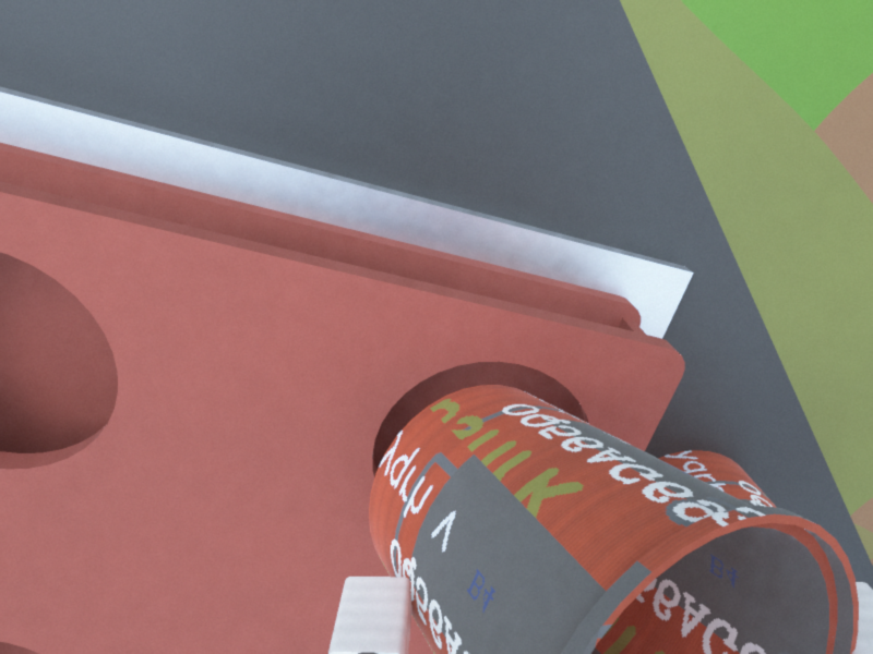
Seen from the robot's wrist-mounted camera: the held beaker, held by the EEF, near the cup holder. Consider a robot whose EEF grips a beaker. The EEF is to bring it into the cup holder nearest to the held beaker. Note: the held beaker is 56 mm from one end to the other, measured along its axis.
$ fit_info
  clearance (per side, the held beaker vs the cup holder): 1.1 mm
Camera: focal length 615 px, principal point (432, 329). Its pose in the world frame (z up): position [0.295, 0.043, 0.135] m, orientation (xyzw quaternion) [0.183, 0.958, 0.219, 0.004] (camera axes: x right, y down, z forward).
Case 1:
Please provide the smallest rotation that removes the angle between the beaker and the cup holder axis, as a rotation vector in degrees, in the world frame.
[-3, 23, 0]

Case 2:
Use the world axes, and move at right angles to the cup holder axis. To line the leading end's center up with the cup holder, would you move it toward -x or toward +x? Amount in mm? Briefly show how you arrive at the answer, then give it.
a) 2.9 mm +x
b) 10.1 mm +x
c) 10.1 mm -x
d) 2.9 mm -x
Move to the right ≈ 2.9 mm, along [-0.99, 0.15, 0.00]
Move further from the camera ≈ -0.4 mm, along [0.15, 0.99, 0.00]
x: 2.9 × -0.99 + -0.4 × 0.15 = -2.9 mm
So: d

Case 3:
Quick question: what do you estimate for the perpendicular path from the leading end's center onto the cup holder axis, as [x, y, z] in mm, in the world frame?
[-2.9, 0.1, 0.0]

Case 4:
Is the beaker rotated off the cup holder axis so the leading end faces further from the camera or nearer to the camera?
further

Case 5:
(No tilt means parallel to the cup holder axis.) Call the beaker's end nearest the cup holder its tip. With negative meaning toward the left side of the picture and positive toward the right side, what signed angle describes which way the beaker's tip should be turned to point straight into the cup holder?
+22°

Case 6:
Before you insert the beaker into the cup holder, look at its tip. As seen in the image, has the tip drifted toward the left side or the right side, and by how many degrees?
The left side, 22 degrees

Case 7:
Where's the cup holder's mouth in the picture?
(483, 459)

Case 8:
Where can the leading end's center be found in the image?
(476, 492)

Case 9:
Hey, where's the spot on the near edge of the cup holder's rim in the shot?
(462, 364)

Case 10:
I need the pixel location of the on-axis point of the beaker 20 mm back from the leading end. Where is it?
(533, 547)

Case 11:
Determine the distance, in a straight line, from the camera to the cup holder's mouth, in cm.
13.0 cm

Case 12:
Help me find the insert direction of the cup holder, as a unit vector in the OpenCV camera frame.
[-0.07, -0.42, 0.90]

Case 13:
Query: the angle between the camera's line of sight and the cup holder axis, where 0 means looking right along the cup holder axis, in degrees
38

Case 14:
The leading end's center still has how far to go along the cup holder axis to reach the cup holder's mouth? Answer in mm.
9.1 mm

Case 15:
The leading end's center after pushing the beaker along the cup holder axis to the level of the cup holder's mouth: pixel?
(470, 463)

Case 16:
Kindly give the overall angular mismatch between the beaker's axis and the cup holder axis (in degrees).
23
